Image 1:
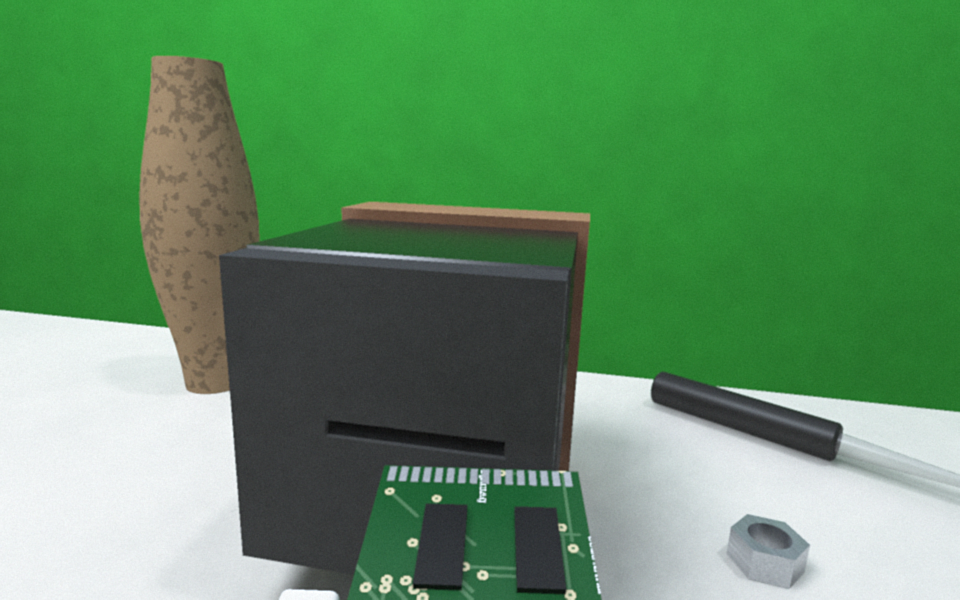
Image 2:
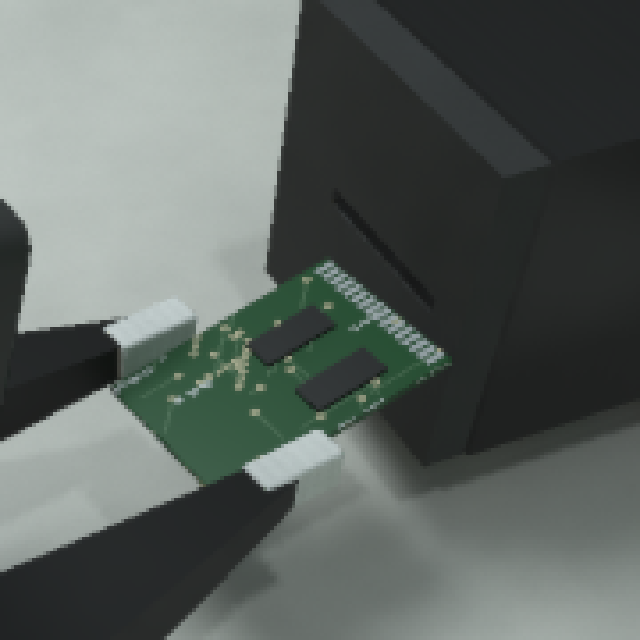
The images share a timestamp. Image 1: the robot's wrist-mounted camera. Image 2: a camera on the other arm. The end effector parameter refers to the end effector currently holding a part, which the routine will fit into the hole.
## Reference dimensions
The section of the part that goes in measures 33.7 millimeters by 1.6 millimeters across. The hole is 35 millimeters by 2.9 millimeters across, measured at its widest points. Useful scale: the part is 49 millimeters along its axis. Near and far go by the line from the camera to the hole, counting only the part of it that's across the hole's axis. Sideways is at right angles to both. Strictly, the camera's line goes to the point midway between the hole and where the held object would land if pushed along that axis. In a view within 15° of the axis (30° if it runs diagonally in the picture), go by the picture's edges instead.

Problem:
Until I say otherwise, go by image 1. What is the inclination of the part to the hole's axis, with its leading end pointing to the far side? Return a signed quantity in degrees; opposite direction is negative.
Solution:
-5
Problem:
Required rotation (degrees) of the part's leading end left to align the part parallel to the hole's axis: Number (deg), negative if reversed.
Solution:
-12
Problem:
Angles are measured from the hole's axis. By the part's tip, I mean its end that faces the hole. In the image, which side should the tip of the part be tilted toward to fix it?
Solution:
Right
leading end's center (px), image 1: x=480, y=471
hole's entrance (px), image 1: x=413, y=438
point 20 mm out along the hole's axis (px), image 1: x=375, y=498
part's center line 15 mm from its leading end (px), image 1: x=477, y=538
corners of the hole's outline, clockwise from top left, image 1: x=326, y=421, x=504, y=443, x=503, y=457, x=327, y=434
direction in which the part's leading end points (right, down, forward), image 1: [0.03, -0.40, 0.92]
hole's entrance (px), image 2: x=380, y=249
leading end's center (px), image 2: x=387, y=309
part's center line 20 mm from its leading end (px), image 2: x=297, y=363
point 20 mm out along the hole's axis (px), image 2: x=284, y=277
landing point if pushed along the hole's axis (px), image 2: x=421, y=298
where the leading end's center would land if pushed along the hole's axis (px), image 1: x=487, y=451
